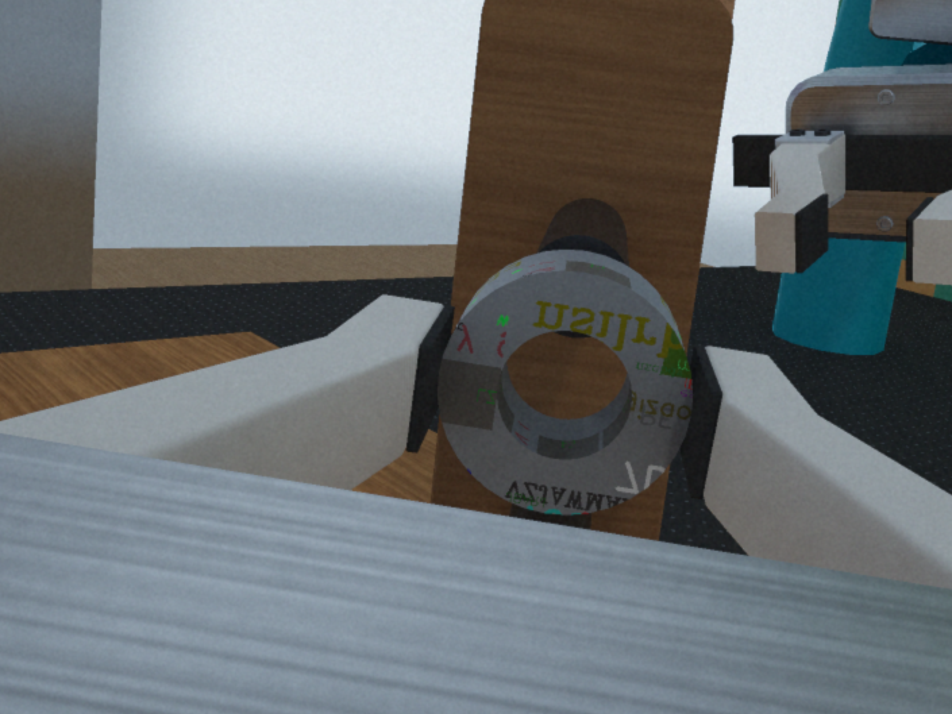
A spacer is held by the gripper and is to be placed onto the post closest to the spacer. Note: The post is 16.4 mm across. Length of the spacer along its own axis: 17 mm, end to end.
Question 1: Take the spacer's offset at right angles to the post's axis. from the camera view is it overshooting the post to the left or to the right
to the left

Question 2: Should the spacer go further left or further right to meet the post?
right

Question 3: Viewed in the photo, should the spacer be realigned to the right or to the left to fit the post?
Right

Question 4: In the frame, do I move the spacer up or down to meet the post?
up

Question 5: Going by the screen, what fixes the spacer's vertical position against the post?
Bring it higher
